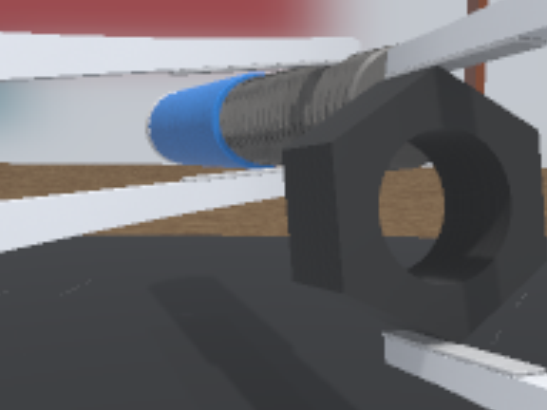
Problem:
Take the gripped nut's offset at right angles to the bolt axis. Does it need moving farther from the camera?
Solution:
Yes.
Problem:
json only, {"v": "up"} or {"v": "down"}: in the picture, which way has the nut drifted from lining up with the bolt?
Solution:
{"v": "down"}
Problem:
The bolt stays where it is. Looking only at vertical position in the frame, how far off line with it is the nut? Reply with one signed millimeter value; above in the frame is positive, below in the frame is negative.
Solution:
-18.0 mm
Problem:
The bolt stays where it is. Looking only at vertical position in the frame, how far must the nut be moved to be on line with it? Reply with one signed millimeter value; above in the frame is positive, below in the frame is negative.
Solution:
+18.0 mm
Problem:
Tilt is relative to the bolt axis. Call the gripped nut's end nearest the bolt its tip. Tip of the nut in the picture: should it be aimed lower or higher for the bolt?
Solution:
higher
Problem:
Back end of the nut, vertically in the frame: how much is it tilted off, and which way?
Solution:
3°, up
